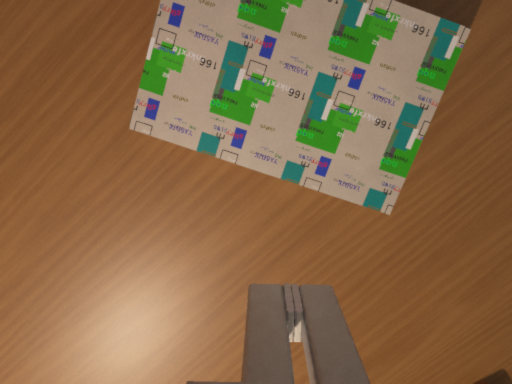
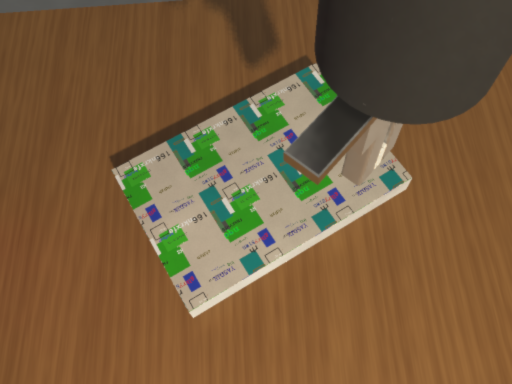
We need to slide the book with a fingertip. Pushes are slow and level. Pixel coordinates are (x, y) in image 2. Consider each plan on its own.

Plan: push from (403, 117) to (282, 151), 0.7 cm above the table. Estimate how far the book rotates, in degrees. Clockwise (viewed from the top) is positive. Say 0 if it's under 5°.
-9

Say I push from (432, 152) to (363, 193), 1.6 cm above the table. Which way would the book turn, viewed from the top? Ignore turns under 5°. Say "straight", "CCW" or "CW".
CW

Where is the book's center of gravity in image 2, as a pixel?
(259, 179)

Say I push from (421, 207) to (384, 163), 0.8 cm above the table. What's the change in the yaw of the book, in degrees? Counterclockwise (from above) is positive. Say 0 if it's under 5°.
11

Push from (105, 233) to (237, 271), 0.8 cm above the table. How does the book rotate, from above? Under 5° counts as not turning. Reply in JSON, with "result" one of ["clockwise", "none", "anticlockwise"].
{"result": "anticlockwise"}

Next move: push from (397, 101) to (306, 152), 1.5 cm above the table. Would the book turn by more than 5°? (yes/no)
no

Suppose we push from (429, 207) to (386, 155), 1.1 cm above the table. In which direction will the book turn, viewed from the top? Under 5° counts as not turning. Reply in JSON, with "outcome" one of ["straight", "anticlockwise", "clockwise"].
{"outcome": "anticlockwise"}

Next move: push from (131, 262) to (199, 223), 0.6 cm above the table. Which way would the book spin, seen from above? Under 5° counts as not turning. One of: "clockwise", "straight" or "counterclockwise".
straight

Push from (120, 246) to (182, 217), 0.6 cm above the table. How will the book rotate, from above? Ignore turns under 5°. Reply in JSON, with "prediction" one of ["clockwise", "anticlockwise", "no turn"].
{"prediction": "no turn"}

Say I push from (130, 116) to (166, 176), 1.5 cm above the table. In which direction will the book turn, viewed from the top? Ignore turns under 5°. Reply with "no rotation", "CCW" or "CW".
CCW

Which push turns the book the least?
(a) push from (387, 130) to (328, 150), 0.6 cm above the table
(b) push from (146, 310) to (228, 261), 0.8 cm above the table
(a)

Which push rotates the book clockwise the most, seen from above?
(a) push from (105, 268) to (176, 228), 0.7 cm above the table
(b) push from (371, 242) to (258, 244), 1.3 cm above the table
(b)
